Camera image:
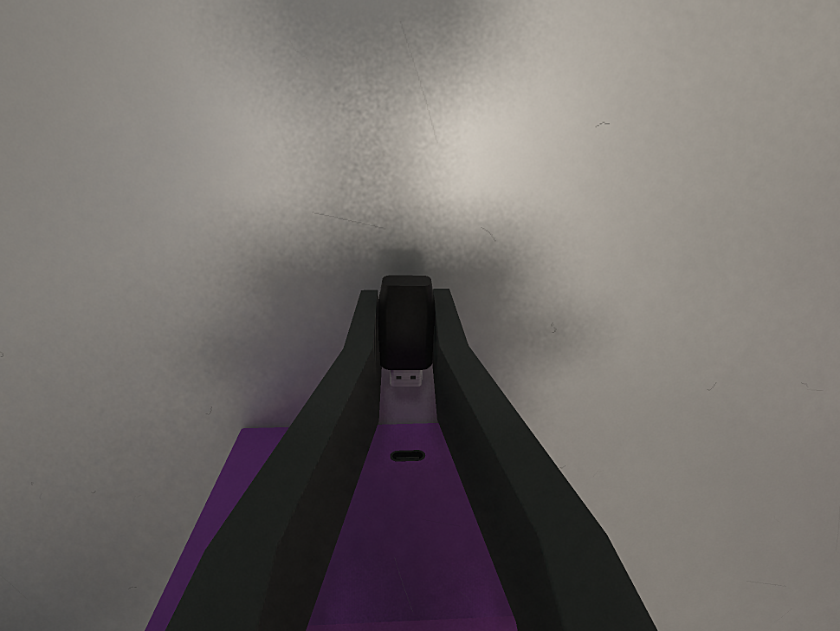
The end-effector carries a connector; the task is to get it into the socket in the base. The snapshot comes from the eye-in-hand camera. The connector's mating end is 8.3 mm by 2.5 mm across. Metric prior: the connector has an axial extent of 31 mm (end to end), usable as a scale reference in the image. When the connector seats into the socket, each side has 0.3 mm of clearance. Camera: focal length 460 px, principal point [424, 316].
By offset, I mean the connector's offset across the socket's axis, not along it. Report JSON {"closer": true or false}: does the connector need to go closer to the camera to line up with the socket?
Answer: {"closer": false}

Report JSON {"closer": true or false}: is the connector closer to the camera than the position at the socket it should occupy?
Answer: {"closer": true}

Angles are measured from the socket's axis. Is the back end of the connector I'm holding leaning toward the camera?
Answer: Yes.

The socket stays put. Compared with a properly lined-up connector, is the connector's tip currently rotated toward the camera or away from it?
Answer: The tip is rotated 8° away from the camera.
